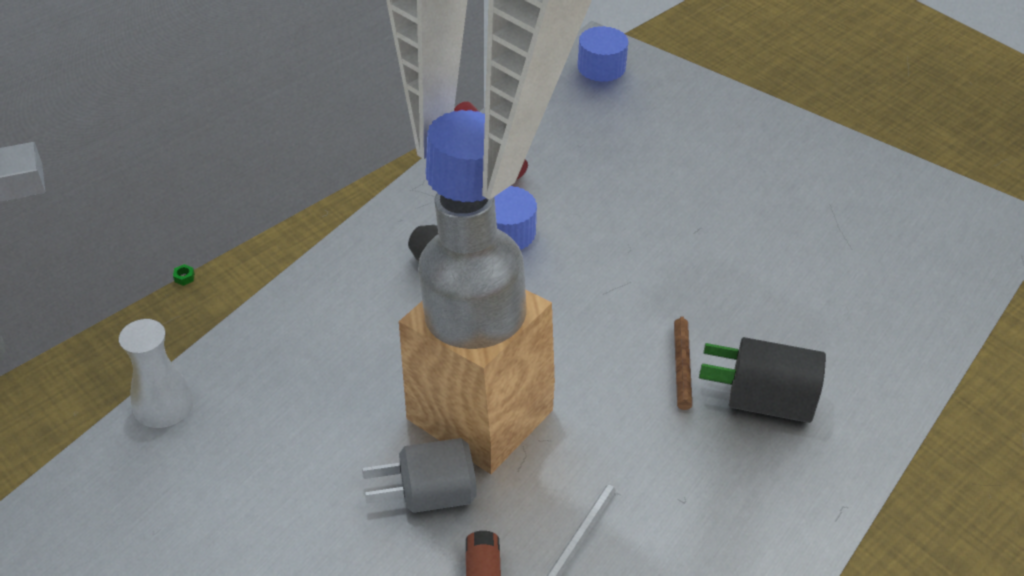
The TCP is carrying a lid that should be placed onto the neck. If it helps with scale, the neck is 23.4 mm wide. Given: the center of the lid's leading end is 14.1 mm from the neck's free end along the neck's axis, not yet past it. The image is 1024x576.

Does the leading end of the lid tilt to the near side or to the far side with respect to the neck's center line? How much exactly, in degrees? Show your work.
Leading end at (465, 176)
10 mm back along its center line: (466, 155)
If it were straight, that would be at (463, 155)
The difference has a component of 0.3 px to the near side
At about 1.63 px/mm, that's 0.3 / 1.63 = 0.2 mm
Its tail end leans asin(0.2 / 10) = 1° that way, so its leading end points to the far side
Answer: far side, 1°
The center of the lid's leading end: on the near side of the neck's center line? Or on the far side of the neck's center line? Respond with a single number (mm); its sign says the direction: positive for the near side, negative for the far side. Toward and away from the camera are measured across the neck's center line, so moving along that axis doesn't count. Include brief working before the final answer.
Leading end at (465, 176), neck at (464, 197)
Gap along the axis ≈ 14.1 mm
Pushed straight on, it lands at (468, 205)
Its miss has a component of 7.7 px to the near side
Scale that way ≈ 1.64 px/mm
Offset = 7.7 / 1.64 = 4.7 mm
Answer: +4.7
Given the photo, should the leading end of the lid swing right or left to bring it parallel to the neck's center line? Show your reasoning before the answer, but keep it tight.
Leading end at (465, 176)
10 mm back along its center line: (466, 155)
If it were straight, that would be at (463, 155)
The difference has a component of 3.6 px right
At about 2.7 px/mm, that's 3.6 / 2.7 = 1.3 mm
Its tail end leans asin(1.3 / 10) = 7° that way, so its leading end points left
Answer: right
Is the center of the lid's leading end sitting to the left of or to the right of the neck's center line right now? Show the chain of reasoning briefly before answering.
Leading end at (465, 176), neck at (464, 197)
Gap along the axis ≈ 14.1 mm
Pushed straight on, it lands at (468, 205)
Its miss has a component of 2.9 px right
Scale that way ≈ 2.59 px/mm
Offset = 2.9 / 2.59 = 1.1 mm
Answer: right
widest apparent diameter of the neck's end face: 58 px
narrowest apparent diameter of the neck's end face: 36 px
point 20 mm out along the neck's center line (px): (460, 156)
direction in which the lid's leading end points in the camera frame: [-0.09, 0.72, 0.69]
